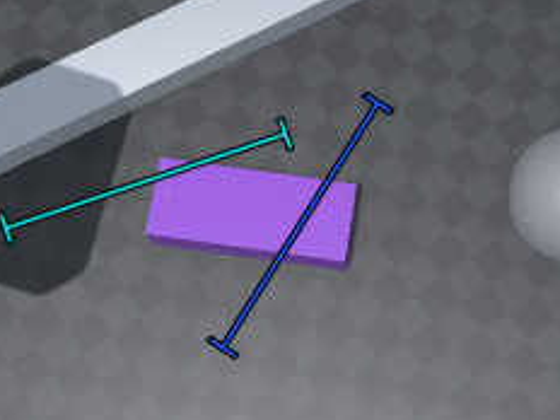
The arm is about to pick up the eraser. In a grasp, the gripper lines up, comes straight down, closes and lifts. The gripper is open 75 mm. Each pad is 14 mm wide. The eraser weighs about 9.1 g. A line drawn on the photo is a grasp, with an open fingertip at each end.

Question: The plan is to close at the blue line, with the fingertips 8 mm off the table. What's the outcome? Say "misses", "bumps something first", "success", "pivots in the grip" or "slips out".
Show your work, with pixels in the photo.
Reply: Open fingertips: (222, 347) and (377, 103)
Way in: clear.
The fingers overlap it by 3 mm from their tips.
Width at the pads: 27 mm
Once gripped, the pads press on it head-on.
Weight: about 9.1 g
Center of mass: (253, 214), 13 mm horizontally from the middle of where it's gripped
The pads can hold that.
Answer: success
